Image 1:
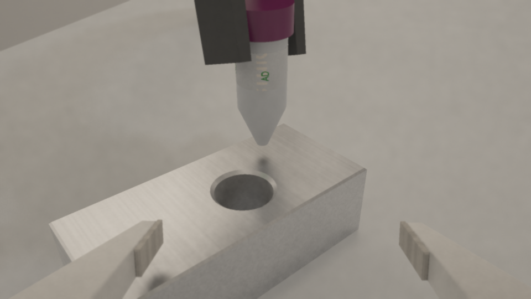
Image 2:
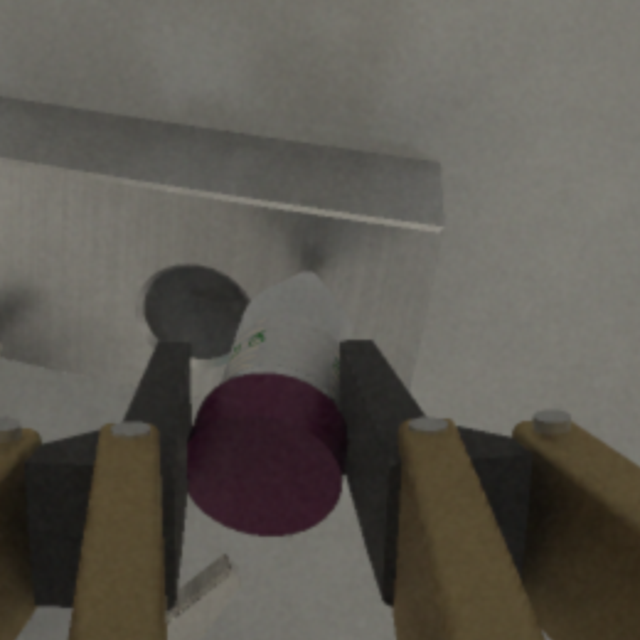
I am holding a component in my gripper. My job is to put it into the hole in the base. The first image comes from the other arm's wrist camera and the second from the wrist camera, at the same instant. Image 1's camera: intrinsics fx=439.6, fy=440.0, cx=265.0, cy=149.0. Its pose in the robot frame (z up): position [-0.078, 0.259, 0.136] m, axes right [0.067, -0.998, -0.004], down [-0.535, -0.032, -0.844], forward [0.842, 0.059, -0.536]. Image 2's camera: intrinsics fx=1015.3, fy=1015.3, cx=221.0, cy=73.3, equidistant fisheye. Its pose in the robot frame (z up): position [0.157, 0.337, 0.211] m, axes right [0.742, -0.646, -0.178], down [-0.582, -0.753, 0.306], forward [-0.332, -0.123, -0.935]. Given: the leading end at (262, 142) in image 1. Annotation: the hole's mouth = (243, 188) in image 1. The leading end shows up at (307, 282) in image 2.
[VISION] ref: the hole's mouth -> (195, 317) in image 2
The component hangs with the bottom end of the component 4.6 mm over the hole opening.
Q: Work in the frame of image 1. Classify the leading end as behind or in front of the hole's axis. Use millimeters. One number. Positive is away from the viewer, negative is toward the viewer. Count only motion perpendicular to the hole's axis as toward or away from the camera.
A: 26

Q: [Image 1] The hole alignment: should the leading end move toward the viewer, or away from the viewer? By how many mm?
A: Toward, 26 mm

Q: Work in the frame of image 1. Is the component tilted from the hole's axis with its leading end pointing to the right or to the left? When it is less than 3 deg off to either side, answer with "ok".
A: ok

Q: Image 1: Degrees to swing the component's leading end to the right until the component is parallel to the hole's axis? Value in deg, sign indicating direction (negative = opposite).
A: 0

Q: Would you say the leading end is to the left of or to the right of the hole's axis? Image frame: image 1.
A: Right

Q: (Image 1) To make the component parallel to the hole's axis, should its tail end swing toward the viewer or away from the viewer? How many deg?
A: Away, 1 deg

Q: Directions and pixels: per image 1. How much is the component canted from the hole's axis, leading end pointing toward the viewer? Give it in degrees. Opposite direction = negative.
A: -1

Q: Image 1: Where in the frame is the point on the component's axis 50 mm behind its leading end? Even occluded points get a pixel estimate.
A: (260, 26)

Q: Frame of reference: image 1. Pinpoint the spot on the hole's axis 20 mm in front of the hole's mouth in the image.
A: (242, 144)

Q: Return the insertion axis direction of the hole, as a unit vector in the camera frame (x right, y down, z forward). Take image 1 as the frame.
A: [0.00, 0.84, 0.54]

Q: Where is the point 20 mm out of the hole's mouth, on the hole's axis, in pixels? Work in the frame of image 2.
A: (174, 371)

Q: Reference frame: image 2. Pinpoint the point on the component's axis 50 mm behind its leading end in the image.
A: (269, 442)

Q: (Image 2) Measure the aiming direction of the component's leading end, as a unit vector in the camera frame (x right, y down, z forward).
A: [0.19, -0.31, 0.93]

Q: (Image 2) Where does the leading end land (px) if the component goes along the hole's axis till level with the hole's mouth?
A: (309, 271)

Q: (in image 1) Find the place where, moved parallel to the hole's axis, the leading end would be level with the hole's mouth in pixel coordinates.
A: (262, 151)

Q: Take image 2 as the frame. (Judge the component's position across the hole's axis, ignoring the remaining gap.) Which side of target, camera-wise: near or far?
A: Near.
